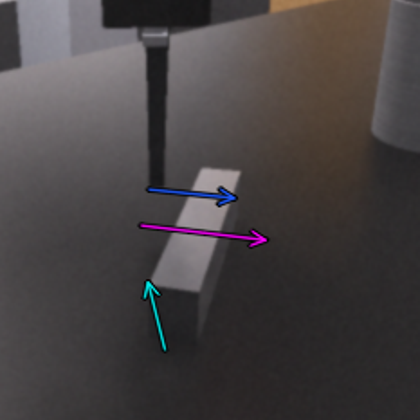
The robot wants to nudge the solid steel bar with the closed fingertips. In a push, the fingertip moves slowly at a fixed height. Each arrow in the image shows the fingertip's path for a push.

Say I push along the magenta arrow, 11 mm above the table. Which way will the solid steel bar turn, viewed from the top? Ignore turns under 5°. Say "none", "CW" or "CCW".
CW
